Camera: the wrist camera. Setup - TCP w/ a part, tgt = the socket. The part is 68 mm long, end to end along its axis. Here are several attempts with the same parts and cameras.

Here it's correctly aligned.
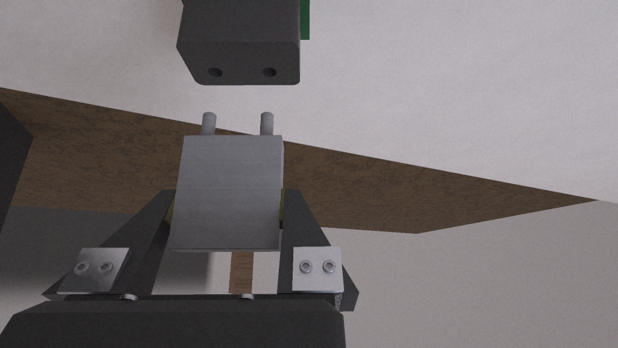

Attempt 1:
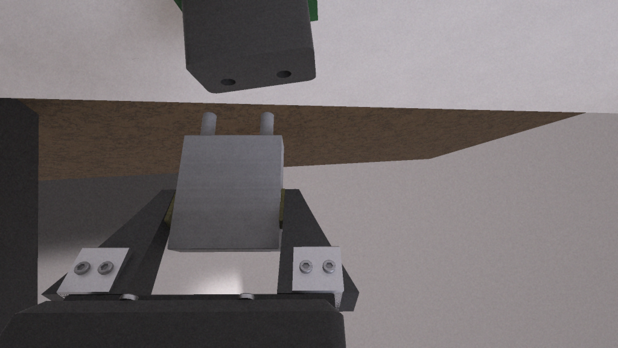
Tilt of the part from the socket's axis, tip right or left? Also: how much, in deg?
Right, 8 degrees
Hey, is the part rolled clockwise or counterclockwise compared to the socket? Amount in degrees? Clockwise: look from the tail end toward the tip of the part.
Clockwise, 4 degrees
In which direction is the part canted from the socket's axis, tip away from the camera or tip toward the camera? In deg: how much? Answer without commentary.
Away, 11 degrees
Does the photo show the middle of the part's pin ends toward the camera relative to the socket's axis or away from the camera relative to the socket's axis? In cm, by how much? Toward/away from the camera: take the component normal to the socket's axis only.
Away, 0.30 cm
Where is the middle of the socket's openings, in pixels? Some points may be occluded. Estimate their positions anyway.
(255, 78)
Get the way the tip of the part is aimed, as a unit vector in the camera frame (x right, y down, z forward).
[-0.01, -0.94, 0.34]
